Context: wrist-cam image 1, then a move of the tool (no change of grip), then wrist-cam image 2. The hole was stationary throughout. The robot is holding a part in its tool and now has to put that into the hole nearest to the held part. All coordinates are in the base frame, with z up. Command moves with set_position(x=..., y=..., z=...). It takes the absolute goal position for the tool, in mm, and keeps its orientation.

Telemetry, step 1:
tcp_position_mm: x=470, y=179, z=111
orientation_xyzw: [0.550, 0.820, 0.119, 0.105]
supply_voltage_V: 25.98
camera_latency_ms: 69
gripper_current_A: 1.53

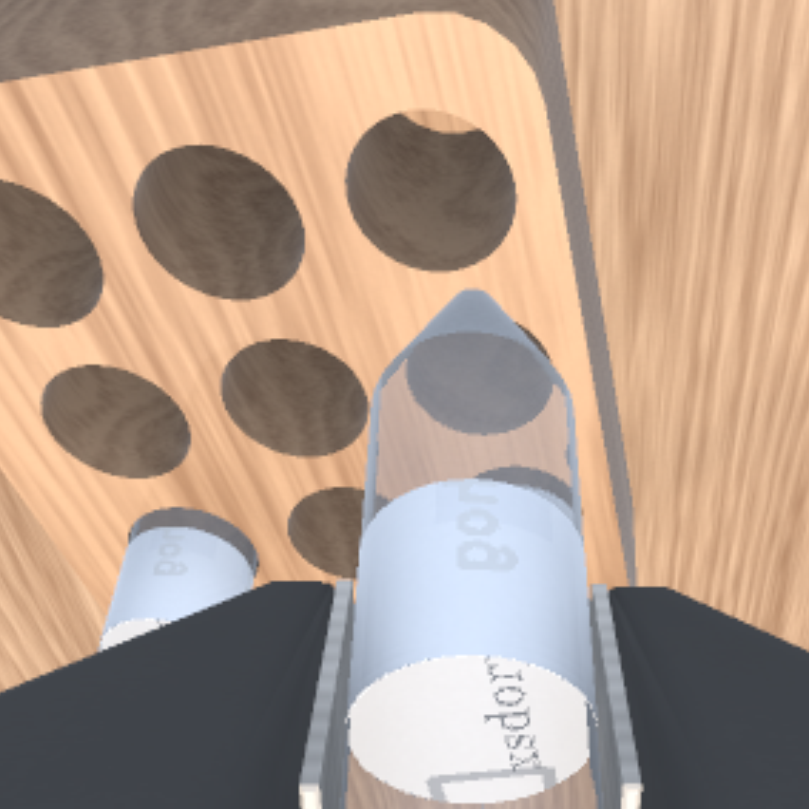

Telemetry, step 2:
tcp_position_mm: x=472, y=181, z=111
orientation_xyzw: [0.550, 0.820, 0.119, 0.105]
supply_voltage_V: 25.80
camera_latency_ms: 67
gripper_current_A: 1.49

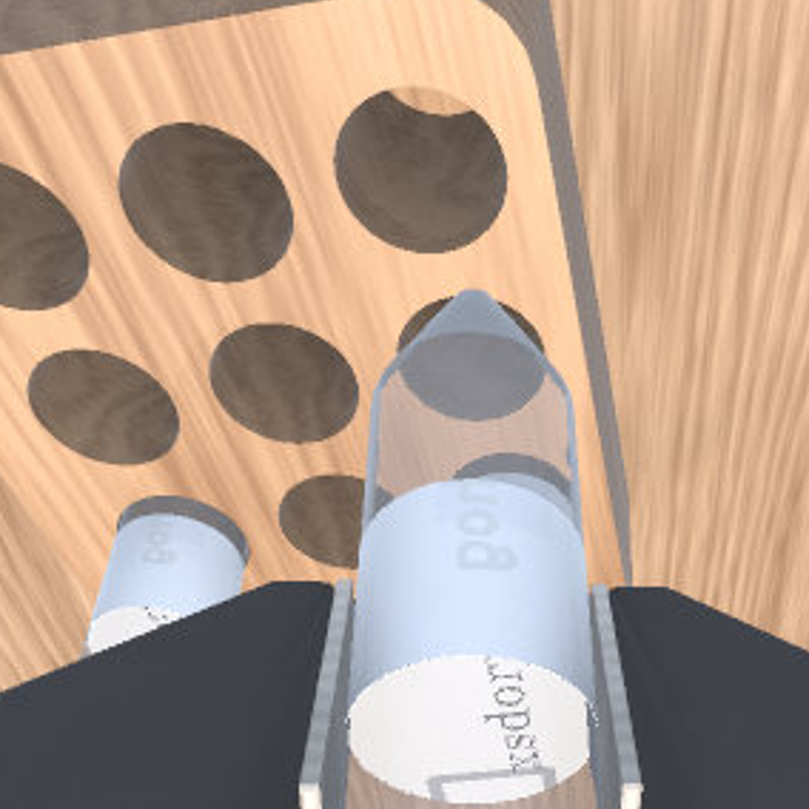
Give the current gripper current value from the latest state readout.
1.49 A
